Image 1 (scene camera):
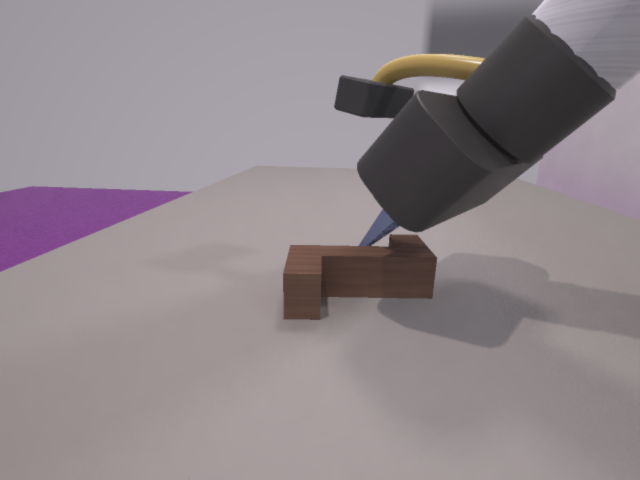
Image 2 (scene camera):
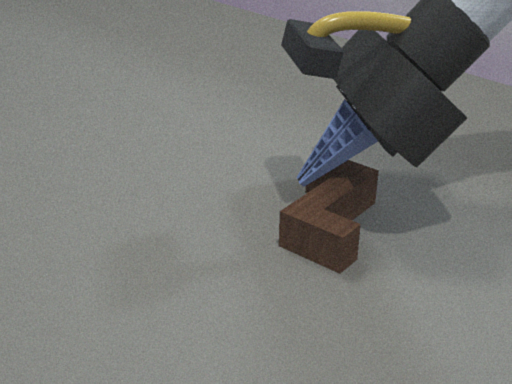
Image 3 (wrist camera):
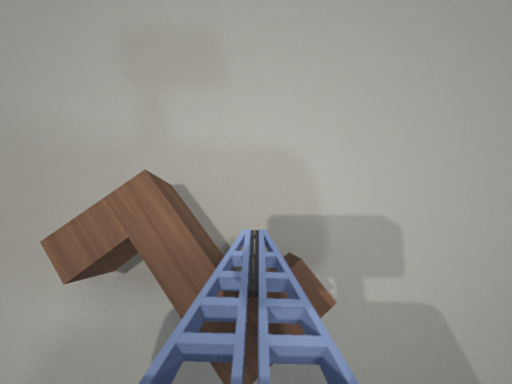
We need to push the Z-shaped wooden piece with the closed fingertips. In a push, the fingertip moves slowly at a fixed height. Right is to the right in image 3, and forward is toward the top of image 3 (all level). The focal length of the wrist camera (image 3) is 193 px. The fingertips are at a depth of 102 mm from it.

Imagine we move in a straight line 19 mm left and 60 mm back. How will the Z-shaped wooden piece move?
It slides, and turns clockwise by about 35° (seen from above).

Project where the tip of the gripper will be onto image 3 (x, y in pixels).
(213, 365)
